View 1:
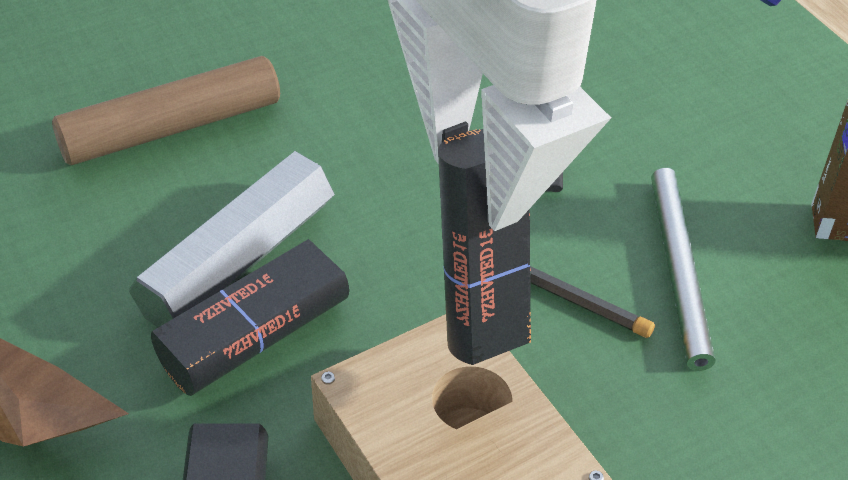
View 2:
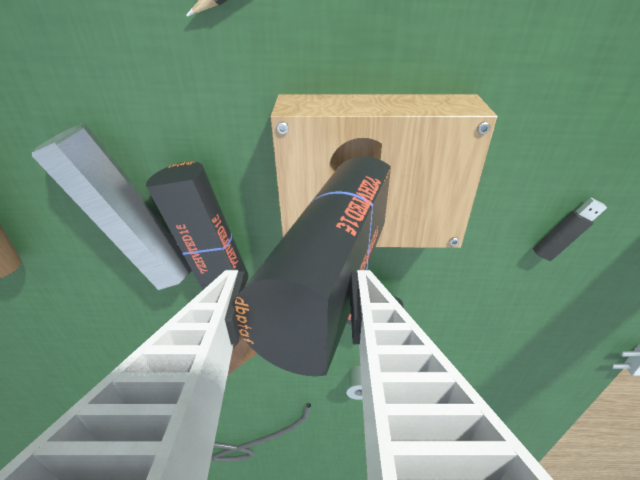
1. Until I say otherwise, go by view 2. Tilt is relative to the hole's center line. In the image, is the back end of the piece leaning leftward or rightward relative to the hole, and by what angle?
Leftward, 15.6°
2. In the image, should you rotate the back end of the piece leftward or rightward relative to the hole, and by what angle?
Rightward, 15.6°
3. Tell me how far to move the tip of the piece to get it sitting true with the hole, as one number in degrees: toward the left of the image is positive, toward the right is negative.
15.6°
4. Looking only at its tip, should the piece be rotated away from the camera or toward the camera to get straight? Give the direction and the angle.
Toward the camera, 8.1°
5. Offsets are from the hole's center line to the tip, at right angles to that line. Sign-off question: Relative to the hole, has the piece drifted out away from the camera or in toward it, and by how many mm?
In toward the camera, 6.0 mm
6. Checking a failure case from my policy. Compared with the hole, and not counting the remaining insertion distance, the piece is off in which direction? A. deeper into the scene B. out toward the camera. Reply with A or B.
B
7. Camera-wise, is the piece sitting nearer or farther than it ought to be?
nearer
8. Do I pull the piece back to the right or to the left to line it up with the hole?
left
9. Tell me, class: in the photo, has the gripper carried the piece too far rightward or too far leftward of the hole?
It has carried it too far rightward.
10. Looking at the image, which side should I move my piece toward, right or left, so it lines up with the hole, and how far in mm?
Left, 1.0 mm
